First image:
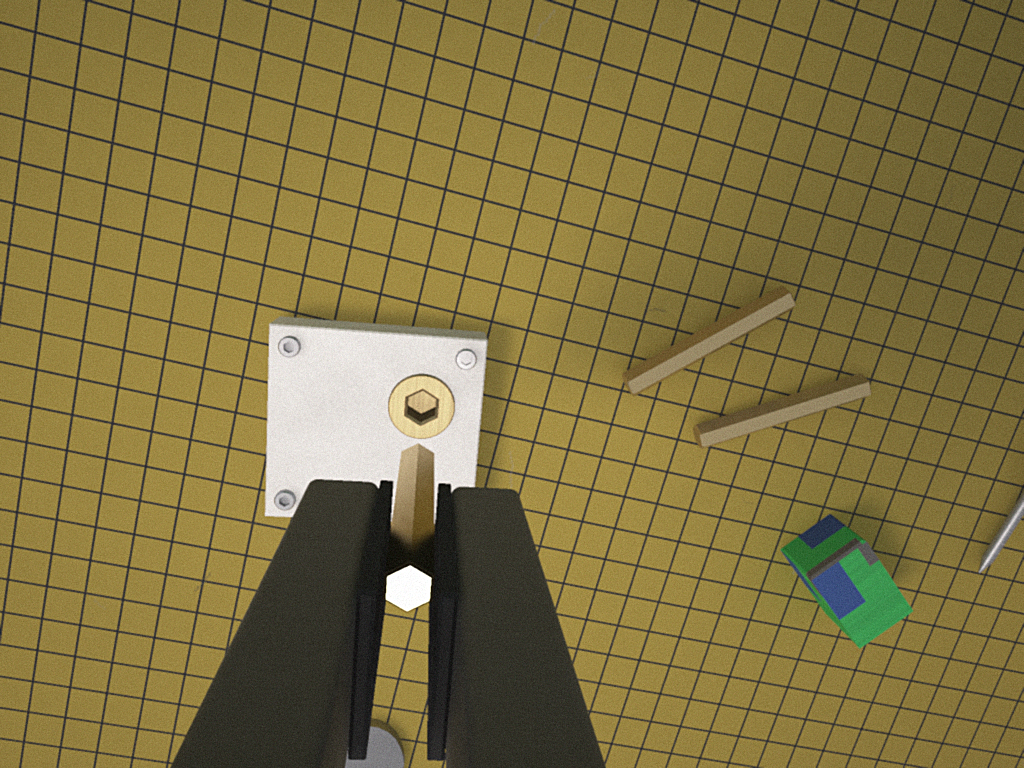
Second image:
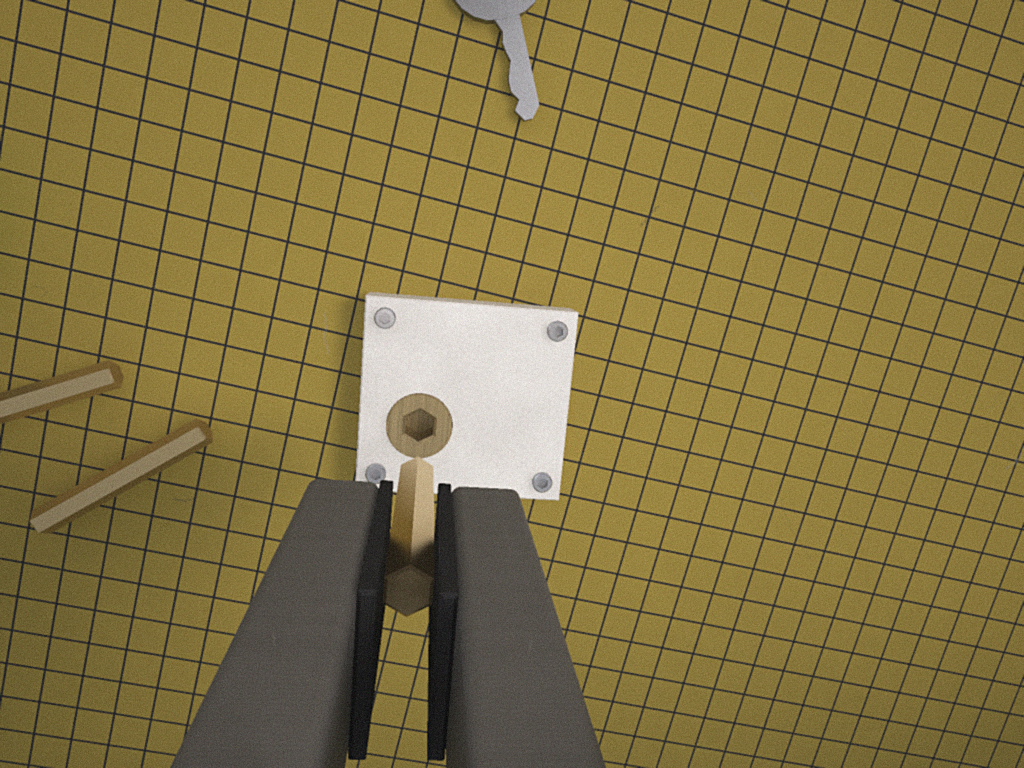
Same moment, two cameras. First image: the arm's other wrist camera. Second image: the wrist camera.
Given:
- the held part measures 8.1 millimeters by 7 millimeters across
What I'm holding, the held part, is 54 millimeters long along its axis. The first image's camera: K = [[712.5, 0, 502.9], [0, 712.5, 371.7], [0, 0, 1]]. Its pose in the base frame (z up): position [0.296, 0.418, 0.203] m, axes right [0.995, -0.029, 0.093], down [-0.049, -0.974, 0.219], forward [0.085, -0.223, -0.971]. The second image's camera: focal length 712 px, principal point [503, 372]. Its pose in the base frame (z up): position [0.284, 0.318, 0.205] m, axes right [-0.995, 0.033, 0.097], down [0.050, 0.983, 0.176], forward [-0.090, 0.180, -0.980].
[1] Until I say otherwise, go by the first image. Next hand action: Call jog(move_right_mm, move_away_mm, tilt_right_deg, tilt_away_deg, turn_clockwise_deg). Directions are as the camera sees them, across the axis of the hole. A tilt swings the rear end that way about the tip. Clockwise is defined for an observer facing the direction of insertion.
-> jog(0.2, -0.3, 0, 0, 0)
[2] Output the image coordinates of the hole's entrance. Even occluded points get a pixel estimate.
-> [421, 407]
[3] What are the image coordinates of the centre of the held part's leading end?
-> [417, 460]
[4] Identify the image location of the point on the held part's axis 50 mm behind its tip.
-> [409, 575]
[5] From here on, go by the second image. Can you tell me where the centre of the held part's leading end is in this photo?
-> [416, 473]
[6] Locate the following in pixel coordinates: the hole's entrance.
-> [419, 426]
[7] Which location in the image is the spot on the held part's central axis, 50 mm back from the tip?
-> [409, 580]
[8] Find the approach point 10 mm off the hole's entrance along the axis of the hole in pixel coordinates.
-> [418, 436]
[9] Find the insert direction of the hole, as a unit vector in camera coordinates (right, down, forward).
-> [-0.10, -0.18, 0.98]
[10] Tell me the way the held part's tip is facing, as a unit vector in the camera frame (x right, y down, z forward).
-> [-0.10, -0.18, 0.98]
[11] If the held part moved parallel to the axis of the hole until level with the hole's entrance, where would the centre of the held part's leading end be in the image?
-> [420, 425]
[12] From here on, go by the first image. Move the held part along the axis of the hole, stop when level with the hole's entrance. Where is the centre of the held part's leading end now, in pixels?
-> [420, 408]
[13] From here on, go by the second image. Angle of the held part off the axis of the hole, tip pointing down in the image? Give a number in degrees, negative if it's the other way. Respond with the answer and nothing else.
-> 0
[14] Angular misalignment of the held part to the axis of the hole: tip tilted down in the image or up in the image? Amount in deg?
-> 0°
